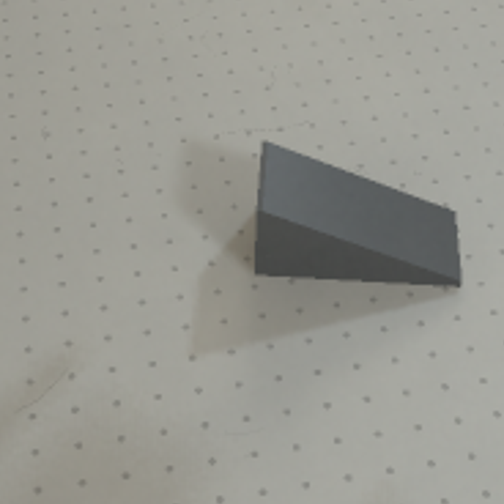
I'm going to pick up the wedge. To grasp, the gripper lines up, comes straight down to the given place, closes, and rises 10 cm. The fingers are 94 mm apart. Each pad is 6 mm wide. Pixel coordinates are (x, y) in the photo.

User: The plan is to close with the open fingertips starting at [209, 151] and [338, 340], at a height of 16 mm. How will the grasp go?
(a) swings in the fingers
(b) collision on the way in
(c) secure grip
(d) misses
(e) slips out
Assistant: e
